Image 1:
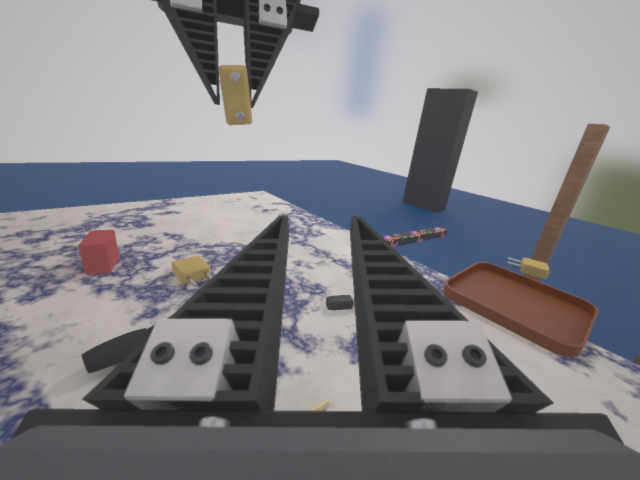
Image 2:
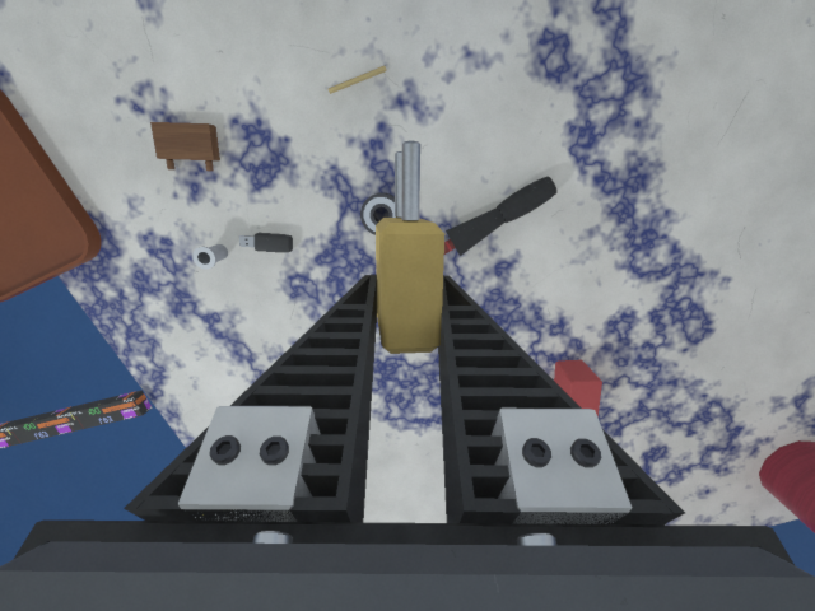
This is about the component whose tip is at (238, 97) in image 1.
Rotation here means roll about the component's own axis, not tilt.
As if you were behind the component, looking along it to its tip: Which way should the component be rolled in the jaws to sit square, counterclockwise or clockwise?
counterclockwise
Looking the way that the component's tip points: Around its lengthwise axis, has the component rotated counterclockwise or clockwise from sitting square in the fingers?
clockwise
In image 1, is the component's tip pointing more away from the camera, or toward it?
toward
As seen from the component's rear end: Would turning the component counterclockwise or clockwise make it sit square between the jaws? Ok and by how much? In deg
7° counterclockwise
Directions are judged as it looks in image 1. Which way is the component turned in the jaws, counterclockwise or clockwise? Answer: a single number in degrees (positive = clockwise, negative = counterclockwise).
-7
